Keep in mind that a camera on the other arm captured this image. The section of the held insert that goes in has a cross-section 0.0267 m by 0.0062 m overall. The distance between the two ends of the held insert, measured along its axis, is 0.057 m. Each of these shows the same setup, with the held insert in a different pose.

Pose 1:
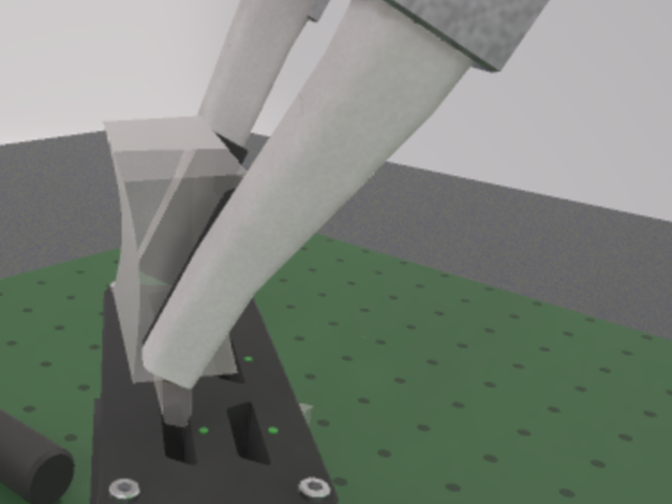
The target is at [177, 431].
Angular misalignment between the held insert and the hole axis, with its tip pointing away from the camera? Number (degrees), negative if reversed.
3
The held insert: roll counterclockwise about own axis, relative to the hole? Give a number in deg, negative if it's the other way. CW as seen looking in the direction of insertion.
5
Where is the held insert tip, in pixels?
[169, 404]
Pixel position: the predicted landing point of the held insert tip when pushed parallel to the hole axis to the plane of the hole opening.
[168, 428]

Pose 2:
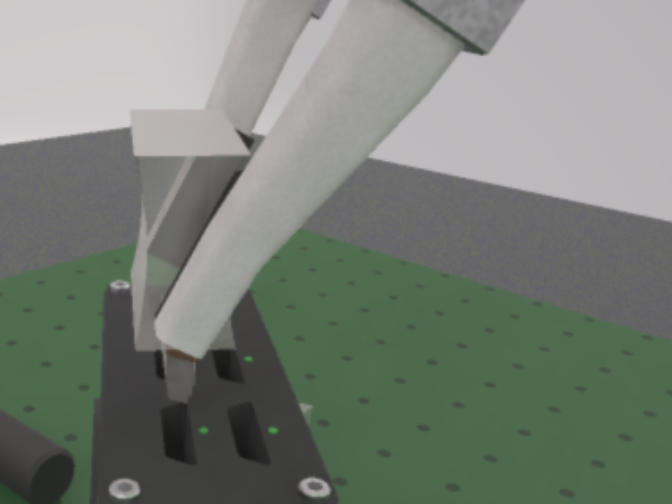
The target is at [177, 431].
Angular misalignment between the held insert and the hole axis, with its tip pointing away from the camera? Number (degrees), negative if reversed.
2
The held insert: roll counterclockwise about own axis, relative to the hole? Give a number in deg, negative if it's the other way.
0
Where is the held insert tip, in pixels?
[175, 382]
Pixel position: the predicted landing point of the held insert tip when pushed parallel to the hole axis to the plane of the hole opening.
[174, 407]

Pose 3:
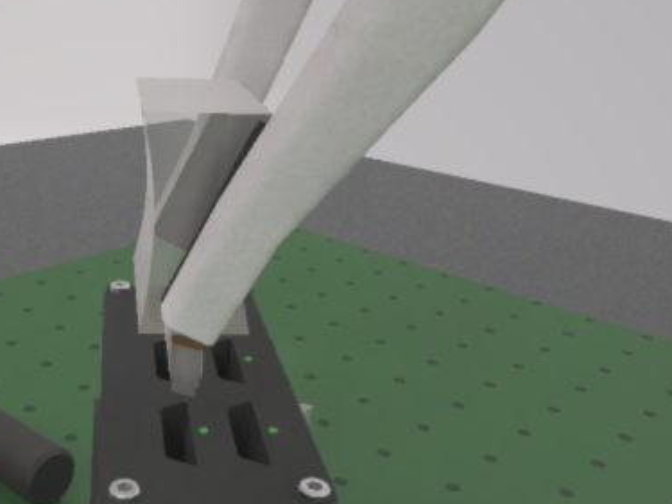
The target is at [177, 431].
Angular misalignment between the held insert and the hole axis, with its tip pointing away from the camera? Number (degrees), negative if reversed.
0
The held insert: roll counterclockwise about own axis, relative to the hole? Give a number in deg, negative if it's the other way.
0
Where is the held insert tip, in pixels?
[180, 375]
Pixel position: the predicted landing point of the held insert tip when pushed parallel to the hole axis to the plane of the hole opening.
[177, 431]

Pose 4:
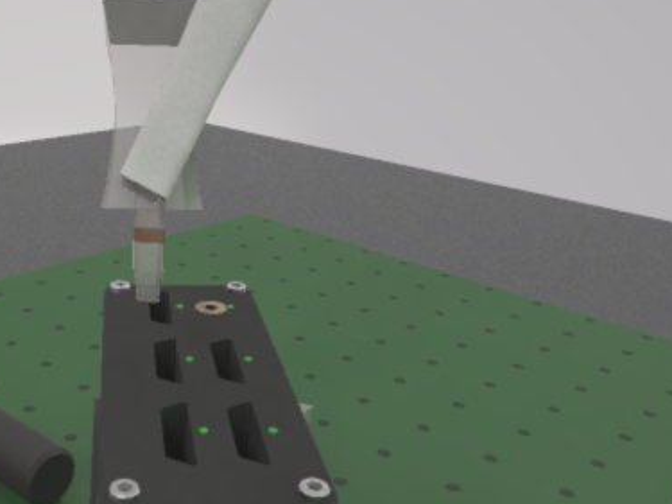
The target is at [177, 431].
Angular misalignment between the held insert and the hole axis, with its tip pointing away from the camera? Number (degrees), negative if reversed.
-16
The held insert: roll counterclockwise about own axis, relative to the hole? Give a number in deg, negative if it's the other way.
-1
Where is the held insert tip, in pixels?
[146, 297]
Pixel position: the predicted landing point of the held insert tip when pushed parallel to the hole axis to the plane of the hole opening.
[144, 393]

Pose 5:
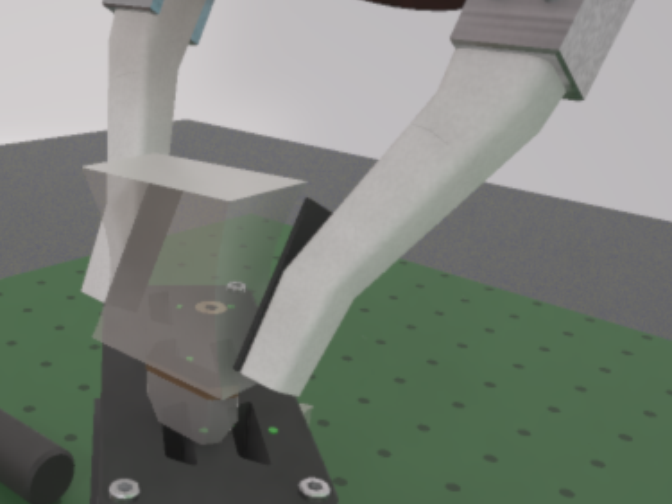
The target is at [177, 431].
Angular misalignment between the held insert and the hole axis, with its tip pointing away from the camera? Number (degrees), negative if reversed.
-1
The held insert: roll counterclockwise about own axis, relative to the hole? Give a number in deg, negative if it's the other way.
39
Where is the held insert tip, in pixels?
[185, 429]
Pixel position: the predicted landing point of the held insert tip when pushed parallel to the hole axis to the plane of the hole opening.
[185, 431]

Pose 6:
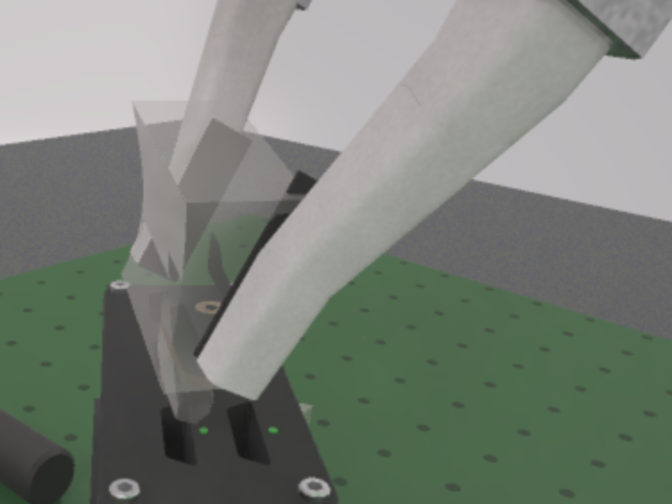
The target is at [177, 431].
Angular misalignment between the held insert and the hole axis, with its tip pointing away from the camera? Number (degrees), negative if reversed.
11
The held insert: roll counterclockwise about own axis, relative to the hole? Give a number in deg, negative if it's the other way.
11
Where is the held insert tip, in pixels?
[177, 396]
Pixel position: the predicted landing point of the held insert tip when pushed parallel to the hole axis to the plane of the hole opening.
[175, 431]
